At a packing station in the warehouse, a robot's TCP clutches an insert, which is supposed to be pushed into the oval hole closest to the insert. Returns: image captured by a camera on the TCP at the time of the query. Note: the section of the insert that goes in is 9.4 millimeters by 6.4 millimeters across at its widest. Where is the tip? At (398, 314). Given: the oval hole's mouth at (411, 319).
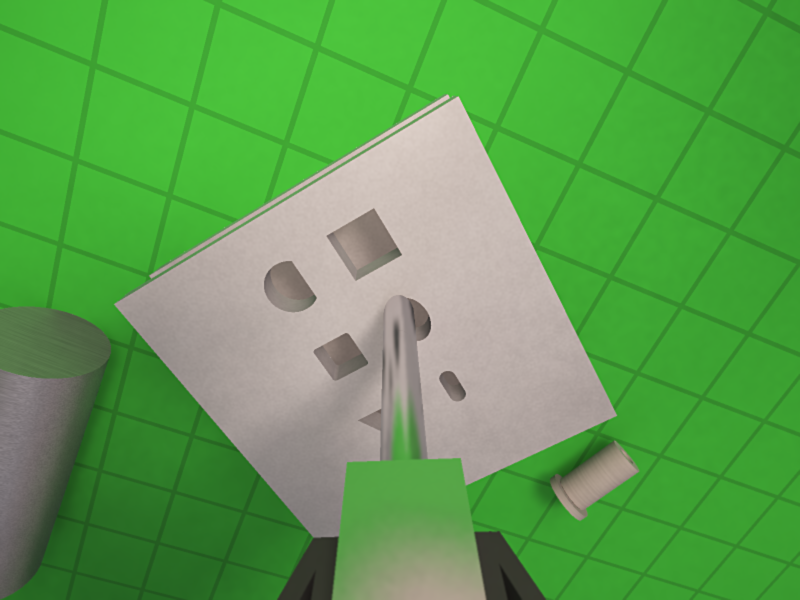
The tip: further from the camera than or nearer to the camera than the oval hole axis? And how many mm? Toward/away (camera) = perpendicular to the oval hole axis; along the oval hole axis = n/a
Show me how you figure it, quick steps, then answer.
Tip at (398, 314), oval hole at (411, 319)
Gap along the axis ≈ 0.3 mm
Pushed straight in, it lands at (398, 313)
Its miss has a component of 7.2 px nearer to the camera
Scale that way ≈ 4.35 px/mm
Offset = 7.2 / 4.35 = 1.7 mm
Final answer: 1.7 mm nearer
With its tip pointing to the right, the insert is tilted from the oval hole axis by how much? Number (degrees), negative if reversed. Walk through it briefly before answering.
Tip at (398, 314)
50 mm back along its center line: (405, 491)
If it were straight, that would be at (408, 479)
The difference has a component of 4.1 px to the left
At about 8.18 px/mm, that's 4.1 / 8.18 = 0.5 mm
Its rear end leans asin(0.5 / 50) = 1° that way, so its tip points to the right
Final answer: 1
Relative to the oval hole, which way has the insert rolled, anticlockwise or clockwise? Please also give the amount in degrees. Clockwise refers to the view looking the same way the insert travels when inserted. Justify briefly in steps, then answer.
Across its tip, its midline runs from (386, 314) to (411, 313)
Matched to the oval hole, that would run from (388, 319) to (409, 308)
So it's rolled about 28° clockwise
Final answer: 28° clockwise
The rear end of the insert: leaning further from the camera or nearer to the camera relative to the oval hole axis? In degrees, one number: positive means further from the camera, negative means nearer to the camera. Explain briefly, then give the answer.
Tip at (398, 314)
50 mm back along its center line: (405, 491)
If it were straight, that would be at (408, 479)
The difference has a component of 12.1 px further from the camera
At about 6.49 px/mm, that's 12.1 / 6.49 = 1.9 mm
Its rear end leans asin(1.9 / 50) = 2° that way, so its tip points nearer to the camera
Final answer: 2
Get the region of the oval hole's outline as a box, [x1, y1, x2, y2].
[390, 298, 431, 341]
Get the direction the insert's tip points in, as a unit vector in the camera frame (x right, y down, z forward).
[-0.02, -0.41, 0.91]
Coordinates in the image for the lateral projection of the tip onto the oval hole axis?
(411, 320)
